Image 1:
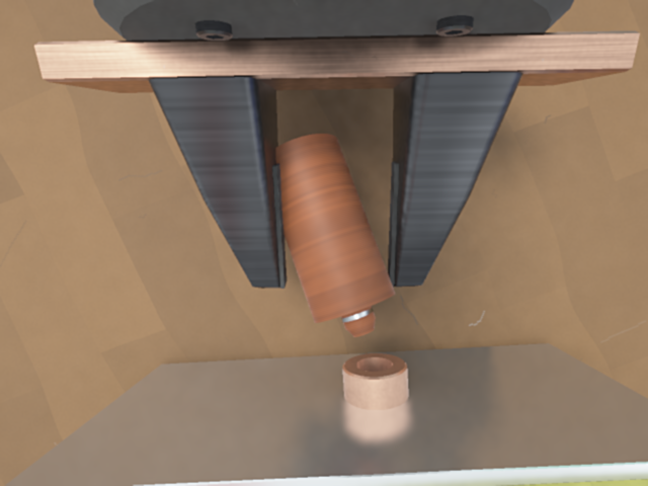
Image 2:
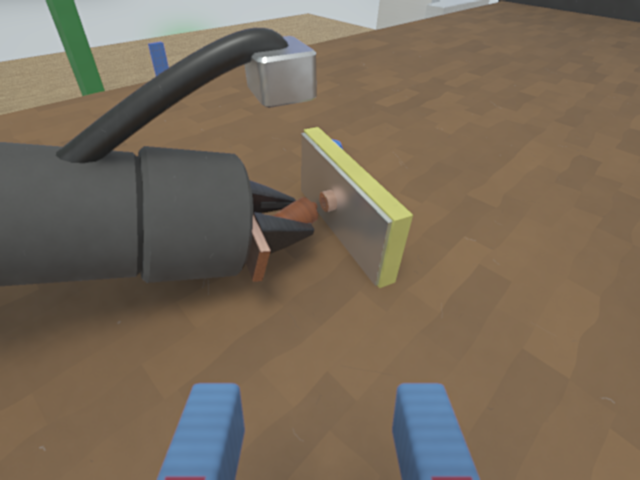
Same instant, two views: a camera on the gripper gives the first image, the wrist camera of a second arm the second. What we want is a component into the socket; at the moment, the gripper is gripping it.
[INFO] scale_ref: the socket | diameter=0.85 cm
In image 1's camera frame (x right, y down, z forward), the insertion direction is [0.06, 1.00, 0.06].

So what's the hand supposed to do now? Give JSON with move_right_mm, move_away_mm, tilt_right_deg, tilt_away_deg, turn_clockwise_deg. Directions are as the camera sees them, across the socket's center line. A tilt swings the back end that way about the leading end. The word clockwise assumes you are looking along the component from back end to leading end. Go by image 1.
{"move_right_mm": 2.0, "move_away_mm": 1.3, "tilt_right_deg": 17, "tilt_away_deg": -8, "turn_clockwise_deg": 0}
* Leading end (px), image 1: (363, 333)
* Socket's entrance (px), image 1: (374, 364)
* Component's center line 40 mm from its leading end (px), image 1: (306, 173)
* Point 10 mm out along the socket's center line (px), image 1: (372, 322)
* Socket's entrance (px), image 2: (323, 202)
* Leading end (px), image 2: (315, 204)
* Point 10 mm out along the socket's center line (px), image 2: (311, 205)
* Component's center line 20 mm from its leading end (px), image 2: (293, 219)
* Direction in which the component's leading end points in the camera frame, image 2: [0.73, -0.53, 0.43]
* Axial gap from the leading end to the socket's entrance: 7.9 mm
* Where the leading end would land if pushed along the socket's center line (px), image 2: (324, 202)
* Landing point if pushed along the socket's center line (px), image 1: (365, 366)

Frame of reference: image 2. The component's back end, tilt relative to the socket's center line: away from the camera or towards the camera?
Towards

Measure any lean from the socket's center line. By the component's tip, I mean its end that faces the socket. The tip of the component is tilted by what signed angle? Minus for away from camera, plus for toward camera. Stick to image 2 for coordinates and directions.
-8°
